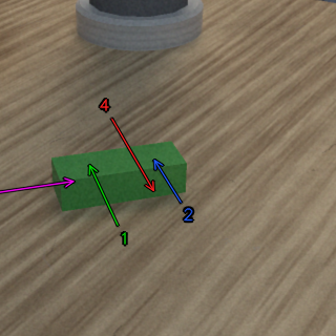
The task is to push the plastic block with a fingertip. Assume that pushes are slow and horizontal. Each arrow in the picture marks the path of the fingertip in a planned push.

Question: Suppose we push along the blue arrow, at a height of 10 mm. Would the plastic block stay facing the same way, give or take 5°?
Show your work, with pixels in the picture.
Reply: The push goes from [180, 202] to [154, 160].
In the picture, it goes mostly up.
The center of mass is at [118, 175].
The push's line passes right of the center of mass.
Pushing up, right of the center of mass, turns it counterclockwise.
Answer: No.
